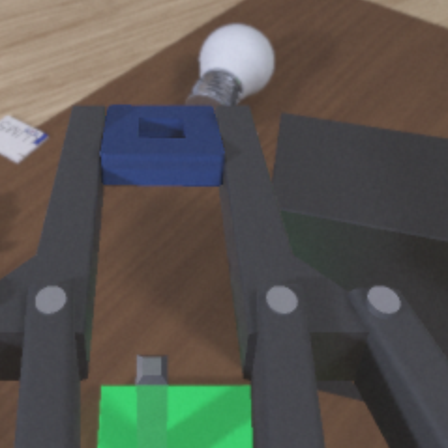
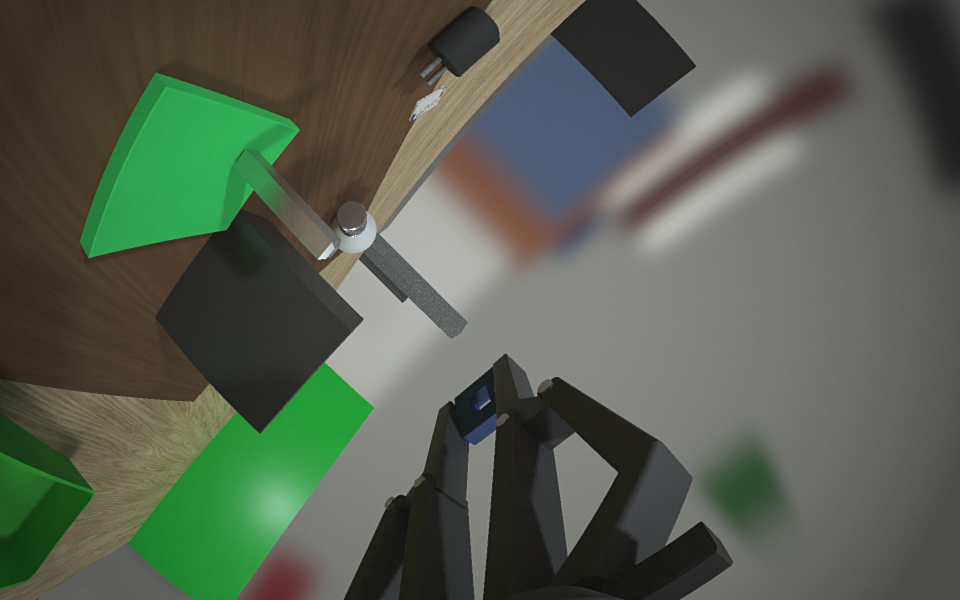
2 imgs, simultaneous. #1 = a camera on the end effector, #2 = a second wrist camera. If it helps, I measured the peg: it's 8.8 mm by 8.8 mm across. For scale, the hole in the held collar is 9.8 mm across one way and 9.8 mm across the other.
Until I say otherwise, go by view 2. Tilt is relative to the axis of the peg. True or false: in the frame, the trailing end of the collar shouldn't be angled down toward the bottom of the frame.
False
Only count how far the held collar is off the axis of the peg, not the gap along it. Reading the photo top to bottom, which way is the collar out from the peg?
Toward the bottom
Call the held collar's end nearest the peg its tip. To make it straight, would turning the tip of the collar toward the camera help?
No
